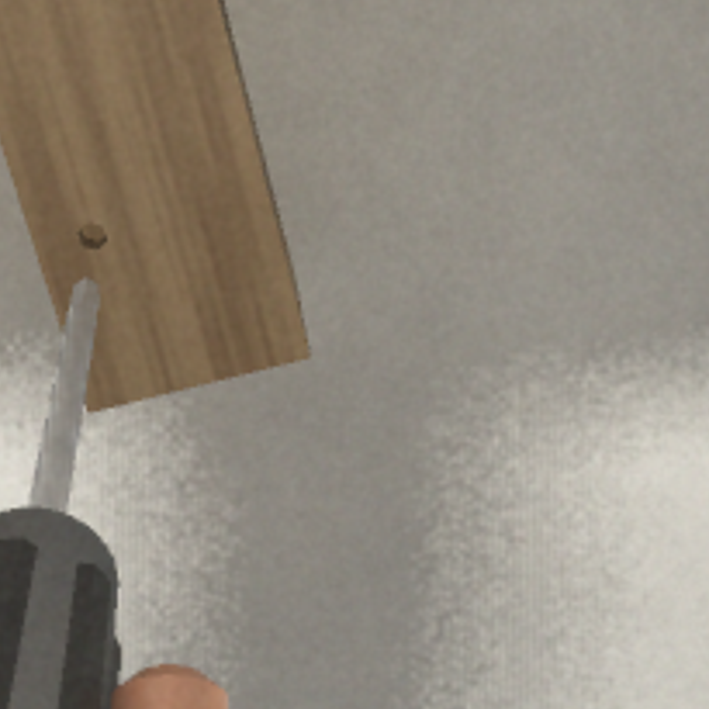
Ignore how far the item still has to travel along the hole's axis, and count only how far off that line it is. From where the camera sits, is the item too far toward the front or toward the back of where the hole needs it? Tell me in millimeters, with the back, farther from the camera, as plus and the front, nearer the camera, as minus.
+1.0 mm
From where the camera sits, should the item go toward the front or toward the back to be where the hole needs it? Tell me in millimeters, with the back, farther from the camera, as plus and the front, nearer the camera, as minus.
-1.0 mm
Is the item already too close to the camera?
No
